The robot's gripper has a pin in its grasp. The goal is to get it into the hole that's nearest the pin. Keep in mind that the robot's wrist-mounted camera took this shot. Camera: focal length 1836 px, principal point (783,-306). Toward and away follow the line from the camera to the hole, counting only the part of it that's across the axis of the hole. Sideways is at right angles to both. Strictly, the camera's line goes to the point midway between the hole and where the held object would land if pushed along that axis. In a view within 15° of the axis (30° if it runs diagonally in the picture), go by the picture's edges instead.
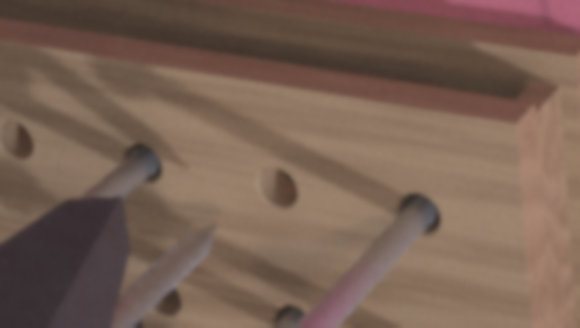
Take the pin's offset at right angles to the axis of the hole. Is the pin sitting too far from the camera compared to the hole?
Yes

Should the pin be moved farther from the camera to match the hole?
No

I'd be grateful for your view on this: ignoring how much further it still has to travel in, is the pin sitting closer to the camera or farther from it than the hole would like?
farther

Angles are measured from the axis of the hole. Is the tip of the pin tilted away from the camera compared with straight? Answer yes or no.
yes

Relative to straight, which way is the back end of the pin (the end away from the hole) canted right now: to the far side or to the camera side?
Camera side

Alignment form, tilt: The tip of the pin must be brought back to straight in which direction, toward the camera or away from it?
The tip must be brought back 17.4° toward the camera.
